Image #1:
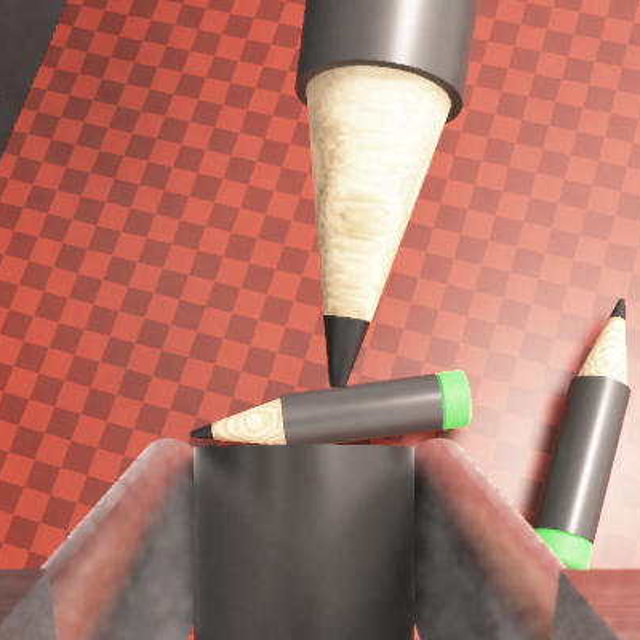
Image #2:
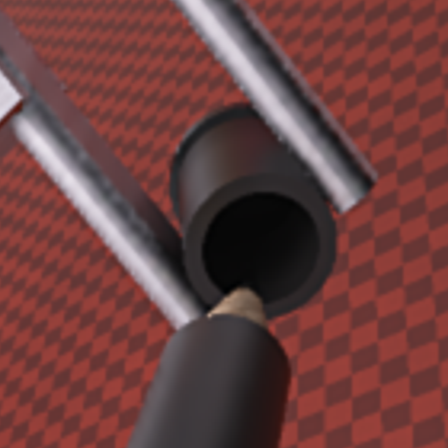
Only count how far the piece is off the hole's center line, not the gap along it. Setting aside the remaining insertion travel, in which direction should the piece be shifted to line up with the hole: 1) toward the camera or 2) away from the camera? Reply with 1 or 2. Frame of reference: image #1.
1
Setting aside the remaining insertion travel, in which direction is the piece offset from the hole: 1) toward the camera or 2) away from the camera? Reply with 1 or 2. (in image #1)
2
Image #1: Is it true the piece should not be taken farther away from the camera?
Yes
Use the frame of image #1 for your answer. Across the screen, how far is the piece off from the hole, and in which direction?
4.0 mm to the right
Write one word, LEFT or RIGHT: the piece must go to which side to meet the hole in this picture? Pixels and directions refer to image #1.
LEFT
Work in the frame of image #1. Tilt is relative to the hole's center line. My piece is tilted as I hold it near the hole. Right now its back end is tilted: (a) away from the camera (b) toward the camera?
b
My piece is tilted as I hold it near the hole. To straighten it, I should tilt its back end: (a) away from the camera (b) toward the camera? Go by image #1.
a
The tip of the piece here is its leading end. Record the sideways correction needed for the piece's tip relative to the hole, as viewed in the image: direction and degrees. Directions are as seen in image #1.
Right, 7.9°
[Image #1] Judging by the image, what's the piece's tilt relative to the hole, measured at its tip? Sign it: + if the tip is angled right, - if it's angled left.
-7.9°
